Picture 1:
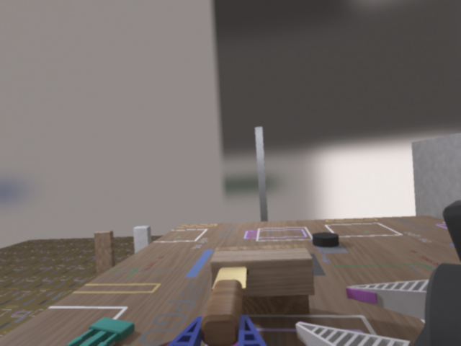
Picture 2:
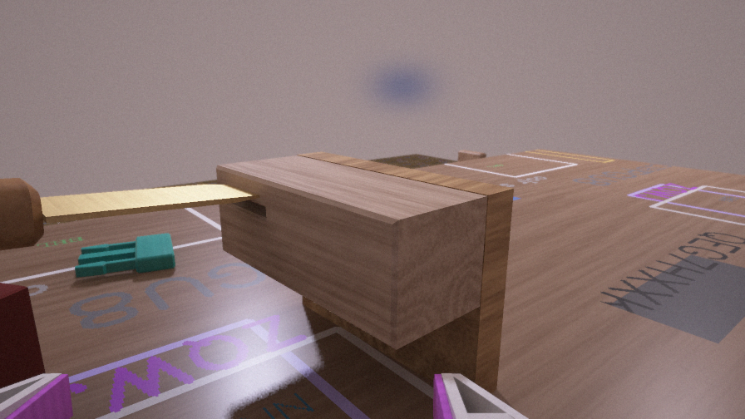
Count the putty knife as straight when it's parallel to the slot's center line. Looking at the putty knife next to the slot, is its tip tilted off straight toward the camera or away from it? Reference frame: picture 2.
Its tip is tilted off away from the camera.
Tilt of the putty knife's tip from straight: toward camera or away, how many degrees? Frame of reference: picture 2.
Away, 2°
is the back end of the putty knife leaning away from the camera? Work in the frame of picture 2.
no
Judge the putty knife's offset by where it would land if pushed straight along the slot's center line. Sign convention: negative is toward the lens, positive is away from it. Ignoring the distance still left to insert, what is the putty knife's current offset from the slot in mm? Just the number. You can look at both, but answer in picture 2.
-1.3
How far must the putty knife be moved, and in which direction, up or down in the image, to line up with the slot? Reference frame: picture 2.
4.5 mm down
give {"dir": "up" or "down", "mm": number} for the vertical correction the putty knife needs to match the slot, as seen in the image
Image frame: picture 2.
{"dir": "down", "mm": 4.5}
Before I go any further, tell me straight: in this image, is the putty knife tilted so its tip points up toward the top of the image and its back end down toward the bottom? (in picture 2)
No
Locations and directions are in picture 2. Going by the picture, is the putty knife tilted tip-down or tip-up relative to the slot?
tip-down
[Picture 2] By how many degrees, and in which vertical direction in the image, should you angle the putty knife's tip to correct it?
4° up
